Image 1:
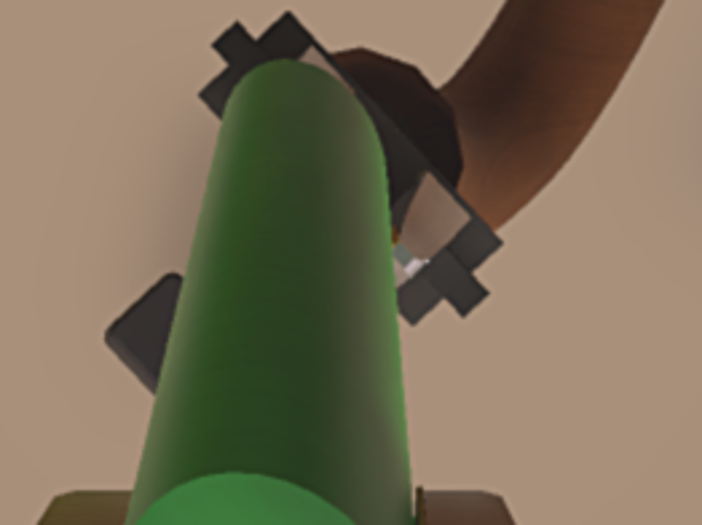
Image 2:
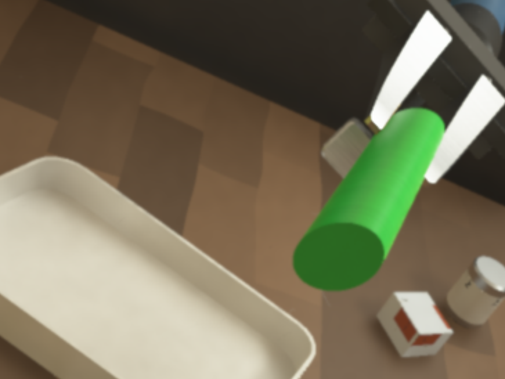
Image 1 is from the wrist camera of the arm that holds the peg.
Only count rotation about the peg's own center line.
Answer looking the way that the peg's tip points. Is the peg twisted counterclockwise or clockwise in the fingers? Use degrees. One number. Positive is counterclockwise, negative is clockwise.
+17

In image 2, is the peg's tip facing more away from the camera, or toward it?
Toward

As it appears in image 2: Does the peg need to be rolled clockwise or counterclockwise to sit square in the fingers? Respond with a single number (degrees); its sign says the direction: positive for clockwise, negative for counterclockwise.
-17
